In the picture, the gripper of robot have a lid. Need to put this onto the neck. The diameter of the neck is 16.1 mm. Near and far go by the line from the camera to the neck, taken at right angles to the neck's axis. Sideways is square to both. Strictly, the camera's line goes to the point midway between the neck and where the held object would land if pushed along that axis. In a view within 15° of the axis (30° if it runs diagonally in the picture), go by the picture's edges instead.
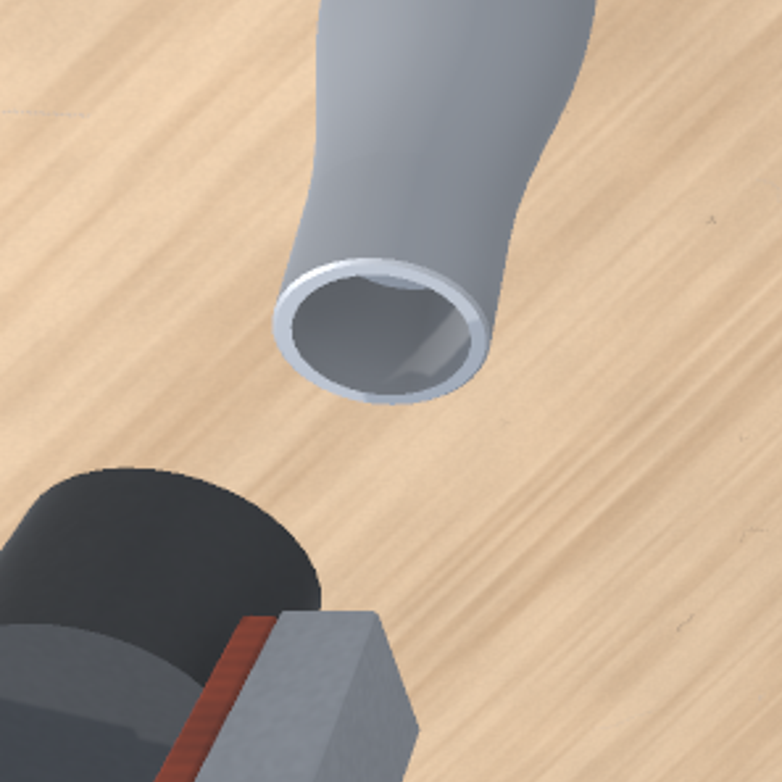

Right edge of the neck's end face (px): [487, 357]
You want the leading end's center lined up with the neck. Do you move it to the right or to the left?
Right
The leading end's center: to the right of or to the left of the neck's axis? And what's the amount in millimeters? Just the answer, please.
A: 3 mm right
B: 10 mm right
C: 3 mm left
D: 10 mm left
D
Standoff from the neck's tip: 22 mm
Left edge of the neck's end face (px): [272, 314]
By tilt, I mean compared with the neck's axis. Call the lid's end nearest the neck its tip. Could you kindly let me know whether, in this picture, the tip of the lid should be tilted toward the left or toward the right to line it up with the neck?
The tip should be tilted toward the left.
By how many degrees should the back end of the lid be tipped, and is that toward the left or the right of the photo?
10°, toward the right.
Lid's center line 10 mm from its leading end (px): [111, 678]
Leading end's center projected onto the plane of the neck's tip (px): [240, 354]
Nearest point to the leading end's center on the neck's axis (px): [331, 548]
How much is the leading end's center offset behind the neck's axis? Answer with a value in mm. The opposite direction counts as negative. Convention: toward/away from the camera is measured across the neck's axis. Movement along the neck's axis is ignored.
5
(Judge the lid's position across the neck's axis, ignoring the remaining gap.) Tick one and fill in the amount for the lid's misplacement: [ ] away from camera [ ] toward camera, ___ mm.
Away from camera, 5 mm
